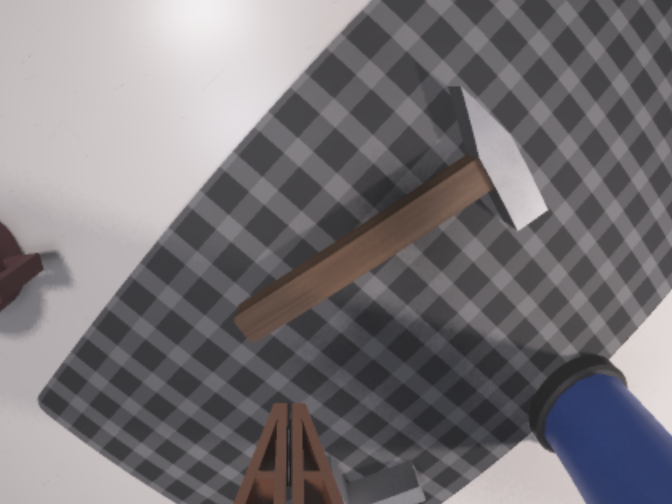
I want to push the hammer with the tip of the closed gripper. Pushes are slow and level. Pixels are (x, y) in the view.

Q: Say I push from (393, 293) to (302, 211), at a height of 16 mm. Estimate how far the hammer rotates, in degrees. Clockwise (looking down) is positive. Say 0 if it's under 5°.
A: 28
